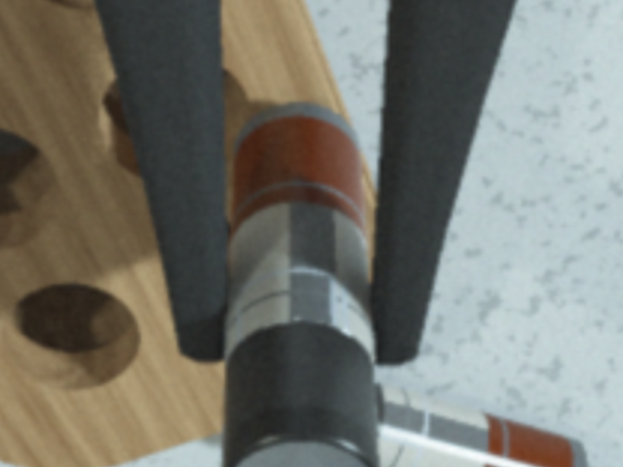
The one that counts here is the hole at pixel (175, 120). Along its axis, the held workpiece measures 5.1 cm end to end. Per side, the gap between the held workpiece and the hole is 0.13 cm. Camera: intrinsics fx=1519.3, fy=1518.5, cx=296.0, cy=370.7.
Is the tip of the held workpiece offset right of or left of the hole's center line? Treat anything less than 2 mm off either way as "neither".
right

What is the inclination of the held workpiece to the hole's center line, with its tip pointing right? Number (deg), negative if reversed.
5.7

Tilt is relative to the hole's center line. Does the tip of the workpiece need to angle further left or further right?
Further left

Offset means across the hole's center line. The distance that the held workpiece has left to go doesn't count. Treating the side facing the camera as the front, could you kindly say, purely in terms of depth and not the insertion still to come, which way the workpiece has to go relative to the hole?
Toward the front

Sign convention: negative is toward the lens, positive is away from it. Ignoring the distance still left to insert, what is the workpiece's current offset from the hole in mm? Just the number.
4.7

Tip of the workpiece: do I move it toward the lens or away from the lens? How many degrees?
Away from the lens, 4.0°
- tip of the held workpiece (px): (297, 153)
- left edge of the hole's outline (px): (99, 130)
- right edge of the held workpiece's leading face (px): (361, 149)
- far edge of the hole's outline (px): (185, 184)
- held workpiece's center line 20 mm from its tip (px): (298, 270)
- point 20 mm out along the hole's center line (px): (182, 222)
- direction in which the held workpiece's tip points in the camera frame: [-0.01, -0.70, 0.71]
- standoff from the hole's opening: 2.5 mm
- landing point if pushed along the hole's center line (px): (295, 141)
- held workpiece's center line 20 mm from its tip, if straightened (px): (316, 257)
